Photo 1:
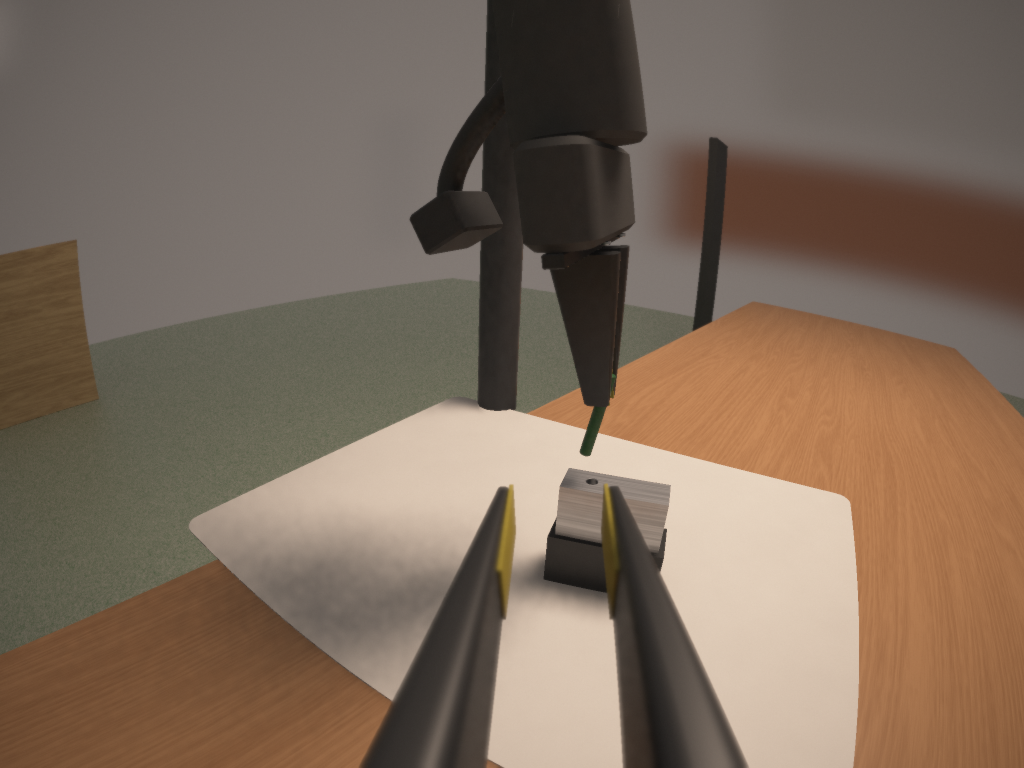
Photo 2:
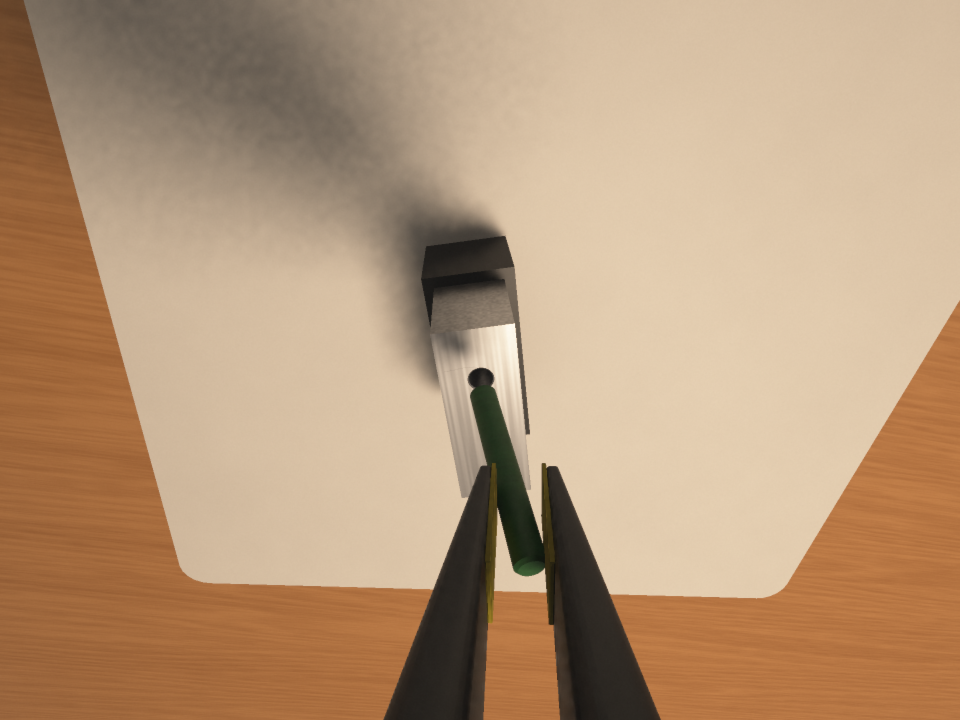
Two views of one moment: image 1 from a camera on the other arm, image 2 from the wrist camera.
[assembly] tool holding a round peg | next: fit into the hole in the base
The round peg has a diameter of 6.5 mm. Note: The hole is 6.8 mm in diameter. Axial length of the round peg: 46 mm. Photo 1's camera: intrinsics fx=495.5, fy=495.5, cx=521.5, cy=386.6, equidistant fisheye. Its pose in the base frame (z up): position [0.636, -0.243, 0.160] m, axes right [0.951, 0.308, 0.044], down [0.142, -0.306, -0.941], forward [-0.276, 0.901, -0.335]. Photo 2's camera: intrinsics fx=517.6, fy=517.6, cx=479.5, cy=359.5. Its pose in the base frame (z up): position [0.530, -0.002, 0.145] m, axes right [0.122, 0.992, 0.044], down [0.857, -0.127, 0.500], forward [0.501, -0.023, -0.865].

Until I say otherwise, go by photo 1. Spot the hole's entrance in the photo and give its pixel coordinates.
x=592, y=481
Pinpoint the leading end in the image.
x=584, y=454
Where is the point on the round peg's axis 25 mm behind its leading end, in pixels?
x=598, y=412
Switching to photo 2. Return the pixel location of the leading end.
x=482, y=392
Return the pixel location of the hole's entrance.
x=481, y=379
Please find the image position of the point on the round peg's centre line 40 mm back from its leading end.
x=522, y=537
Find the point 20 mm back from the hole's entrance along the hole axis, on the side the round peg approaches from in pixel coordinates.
x=484, y=422
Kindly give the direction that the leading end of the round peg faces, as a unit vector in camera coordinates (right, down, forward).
[-0.19, -0.63, 0.76]
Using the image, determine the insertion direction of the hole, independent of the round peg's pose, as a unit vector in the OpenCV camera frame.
[-0.04, -0.50, 0.87]
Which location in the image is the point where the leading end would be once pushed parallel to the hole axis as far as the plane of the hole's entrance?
x=479, y=361
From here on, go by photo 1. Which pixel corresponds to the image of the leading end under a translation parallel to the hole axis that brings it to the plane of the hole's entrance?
x=581, y=479
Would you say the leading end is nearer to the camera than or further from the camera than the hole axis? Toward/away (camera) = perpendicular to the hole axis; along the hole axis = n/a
further
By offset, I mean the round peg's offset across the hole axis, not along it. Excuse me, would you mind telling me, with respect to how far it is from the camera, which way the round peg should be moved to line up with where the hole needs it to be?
Nearer the camera
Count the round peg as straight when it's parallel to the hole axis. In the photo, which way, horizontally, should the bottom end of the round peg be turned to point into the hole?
Right
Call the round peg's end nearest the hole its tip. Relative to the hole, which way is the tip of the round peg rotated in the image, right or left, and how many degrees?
Left, 11 degrees
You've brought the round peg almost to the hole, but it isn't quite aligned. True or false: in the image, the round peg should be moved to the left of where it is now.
False
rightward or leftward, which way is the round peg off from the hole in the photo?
leftward
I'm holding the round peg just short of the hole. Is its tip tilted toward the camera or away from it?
Toward the camera.
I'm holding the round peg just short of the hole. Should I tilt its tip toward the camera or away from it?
Away from the camera.
